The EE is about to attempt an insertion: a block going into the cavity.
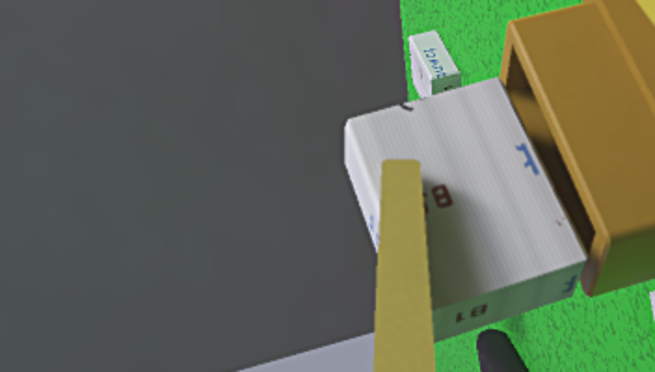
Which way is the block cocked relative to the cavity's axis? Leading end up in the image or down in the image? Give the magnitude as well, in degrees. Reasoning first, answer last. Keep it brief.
Leading end at (538, 182)
20 mm back along its center line: (381, 230)
If it were straight, that would be at (378, 224)
The difference has a component of 6.5 px down in the image
At about 8.84 px/mm, that's 6.5 / 8.84 = 0.7 mm
Its back end leans asin(0.7 / 20) = 2° that way, so its leading end points up in the image
=> 2 degrees up
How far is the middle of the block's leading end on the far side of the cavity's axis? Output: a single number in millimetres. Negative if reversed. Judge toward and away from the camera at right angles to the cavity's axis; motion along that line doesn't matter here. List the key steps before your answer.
Leading end at (538, 182), cavity at (545, 155)
Gap along the axis ≈ 1.9 mm
Pushed straight in, it lands at (553, 177)
Its miss has a component of 1.3 px closer to the camera
Scale that way ≈ 2.29 px/mm
Offset = 1.3 / 2.29 = 0.6 mm
=> -0.6
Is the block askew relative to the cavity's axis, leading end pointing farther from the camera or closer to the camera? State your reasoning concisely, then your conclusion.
If it were straight, the block would be seen about 75° from end-on
It's seen about 73° from end-on
Its back end leans 75 - 73 = 2° closer to the camera, so its leading end points farther from the camera
=> farther
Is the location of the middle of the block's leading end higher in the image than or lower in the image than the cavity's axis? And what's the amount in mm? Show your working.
Leading end at (538, 182), cavity at (545, 155)
Gap along the axis ≈ 1.9 mm
Pushed straight in, it lands at (553, 177)
Its miss has a component of 23.4 px down in the image
Scale that way ≈ 8.48 px/mm
Offset = 23.4 / 8.48 = 2.8 mm
=> 2.8 mm lower
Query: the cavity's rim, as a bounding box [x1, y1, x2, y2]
[504, 43, 596, 274]
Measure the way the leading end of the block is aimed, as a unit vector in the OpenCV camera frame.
[0.95, -0.24, 0.22]
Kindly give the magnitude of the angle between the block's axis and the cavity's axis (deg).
3
